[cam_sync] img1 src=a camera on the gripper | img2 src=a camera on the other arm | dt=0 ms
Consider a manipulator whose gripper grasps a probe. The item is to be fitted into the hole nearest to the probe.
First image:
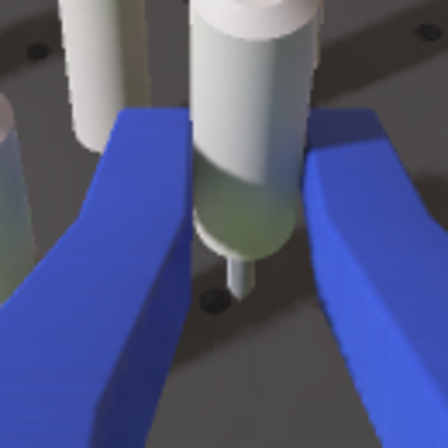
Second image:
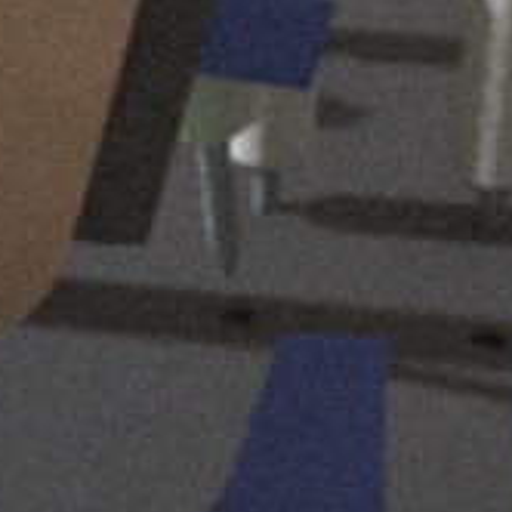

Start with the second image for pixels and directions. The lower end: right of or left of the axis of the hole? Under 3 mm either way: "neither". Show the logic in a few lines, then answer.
Lower end at (229, 278), hole at (237, 316)
Gap along the axis ≈ 9.2 mm
Pushed straight in, it lands at (226, 347)
Its miss has a component of 10.0 px left
Scale that way ≈ 8.49 px/mm
Offset = 10.0 / 8.49 = 1.2 mm
Final answer: neither

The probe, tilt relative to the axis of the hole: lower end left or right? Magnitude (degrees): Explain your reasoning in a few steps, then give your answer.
Lower end at (229, 278)
20 mm back along its center line: (213, 134)
If it were straight, that would be at (236, 117)
The difference has a component of 21.8 px left
At about 9.29 px/mm, that's 21.8 / 9.29 = 2.3 mm
Its top leans asin(2.3 / 20) = 7° that way, so its lower end points right
Final answer: right, 7 degrees

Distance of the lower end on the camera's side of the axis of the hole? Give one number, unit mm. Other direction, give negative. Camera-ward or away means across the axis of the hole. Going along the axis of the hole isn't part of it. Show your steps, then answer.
The second image: lower end at (229, 278), hole at (237, 316)
The first image: lower end at (240, 299), hole at (214, 301)
Let g be the gap along the axis, d the offset away from the second image's camera, and s the offset to the right in the second image
s ≈ -1.2 mm
In the second image it looks 4.3 mm out along the axis: 0.87 g + 0.5 d = 4.3
In the first image it looks 3.3 mm across the axis (right is positive): -0.58 d + 0.81 s = 3.3
Solving: g = 9.2 mm, d = -7.4 mm
Final answer: 7.4

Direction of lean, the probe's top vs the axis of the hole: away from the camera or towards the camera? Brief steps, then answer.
If it were straight, the probe would be seen about 61° from end-on
It's seen about 51° from end-on
Its top leans 61 - 51 = 10° towards the camera, so its lower end points away from the camera
Final answer: towards
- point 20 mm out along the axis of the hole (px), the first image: (212, 206)
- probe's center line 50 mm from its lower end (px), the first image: (251, 86)
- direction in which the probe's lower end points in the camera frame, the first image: [0.00, 0.59, 0.81]
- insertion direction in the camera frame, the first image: [0.02, 0.75, 0.66]
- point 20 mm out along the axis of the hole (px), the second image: (244, 165)
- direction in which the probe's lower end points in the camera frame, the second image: [0.03, 0.79, 0.62]
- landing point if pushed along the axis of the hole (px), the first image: (240, 340)

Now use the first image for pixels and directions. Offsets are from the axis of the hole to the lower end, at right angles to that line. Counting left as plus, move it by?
3.4 mm

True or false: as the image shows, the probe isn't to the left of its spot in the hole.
True

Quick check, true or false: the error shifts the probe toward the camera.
True

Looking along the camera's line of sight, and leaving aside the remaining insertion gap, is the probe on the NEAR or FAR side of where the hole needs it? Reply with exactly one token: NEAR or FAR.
NEAR

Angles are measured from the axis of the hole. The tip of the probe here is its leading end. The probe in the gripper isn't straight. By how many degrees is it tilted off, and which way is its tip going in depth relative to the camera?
13°, tip away from the camera

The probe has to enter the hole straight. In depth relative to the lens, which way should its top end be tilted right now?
Away from the lens
